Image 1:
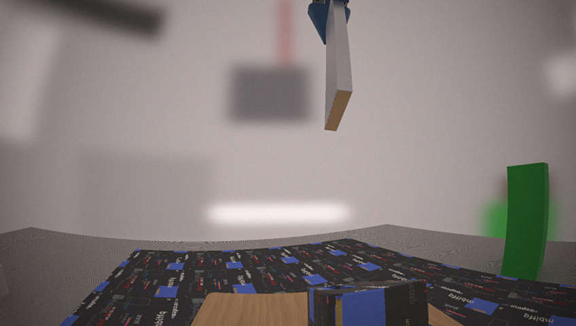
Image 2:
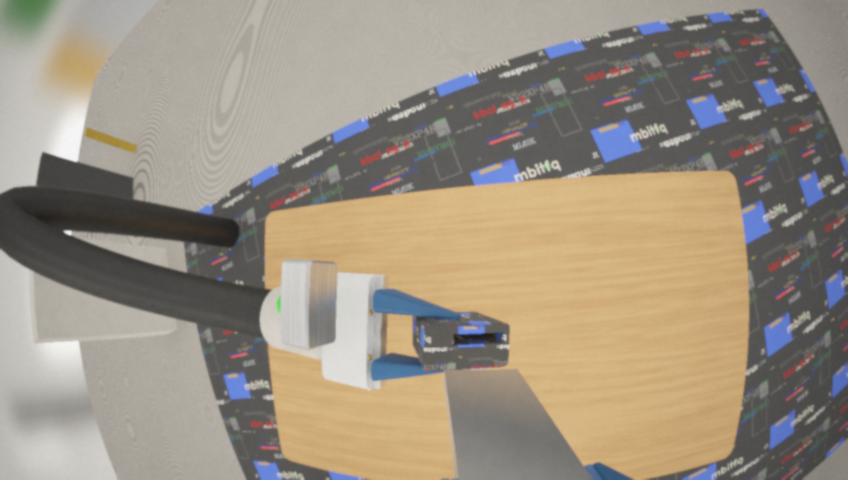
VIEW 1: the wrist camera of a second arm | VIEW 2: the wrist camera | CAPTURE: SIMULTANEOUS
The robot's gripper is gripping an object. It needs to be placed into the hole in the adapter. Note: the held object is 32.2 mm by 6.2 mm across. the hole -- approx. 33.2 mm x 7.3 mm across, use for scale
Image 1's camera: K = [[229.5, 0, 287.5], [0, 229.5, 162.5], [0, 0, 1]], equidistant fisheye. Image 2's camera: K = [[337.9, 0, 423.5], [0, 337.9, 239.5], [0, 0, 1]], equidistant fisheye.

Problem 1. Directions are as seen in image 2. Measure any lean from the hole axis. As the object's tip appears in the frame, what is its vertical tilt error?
Tip tilted up

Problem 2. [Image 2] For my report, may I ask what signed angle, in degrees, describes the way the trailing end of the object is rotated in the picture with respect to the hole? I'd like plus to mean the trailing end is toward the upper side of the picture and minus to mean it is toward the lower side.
-6°

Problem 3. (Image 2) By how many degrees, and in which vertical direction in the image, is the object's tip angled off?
6° up

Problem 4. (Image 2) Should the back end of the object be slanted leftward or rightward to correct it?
It should be slanted rightward.

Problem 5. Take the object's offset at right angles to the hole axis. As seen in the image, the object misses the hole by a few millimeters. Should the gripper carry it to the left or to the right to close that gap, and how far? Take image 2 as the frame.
To the right, 20.0 mm

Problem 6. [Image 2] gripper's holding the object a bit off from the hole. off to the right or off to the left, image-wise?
to the left

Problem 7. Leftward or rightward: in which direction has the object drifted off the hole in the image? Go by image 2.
Leftward

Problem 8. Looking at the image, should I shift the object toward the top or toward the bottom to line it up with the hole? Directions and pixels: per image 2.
Shift it toward the top of the image.

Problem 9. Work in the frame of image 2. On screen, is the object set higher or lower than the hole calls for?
lower

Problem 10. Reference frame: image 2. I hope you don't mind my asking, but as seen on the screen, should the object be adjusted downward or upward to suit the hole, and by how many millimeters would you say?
Upward, 2.4 mm
